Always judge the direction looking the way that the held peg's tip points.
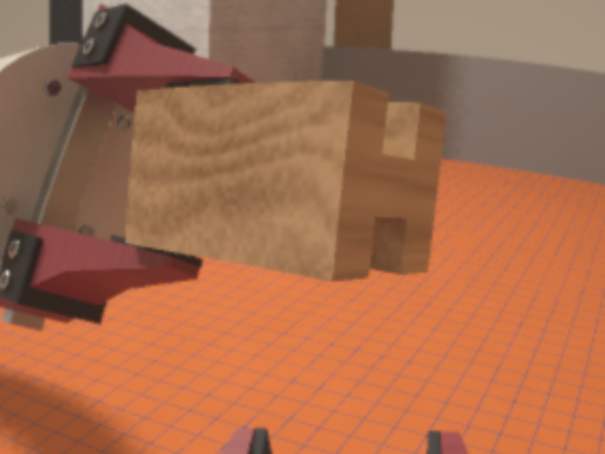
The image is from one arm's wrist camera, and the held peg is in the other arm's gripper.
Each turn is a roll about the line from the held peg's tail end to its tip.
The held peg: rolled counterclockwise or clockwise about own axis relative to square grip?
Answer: clockwise
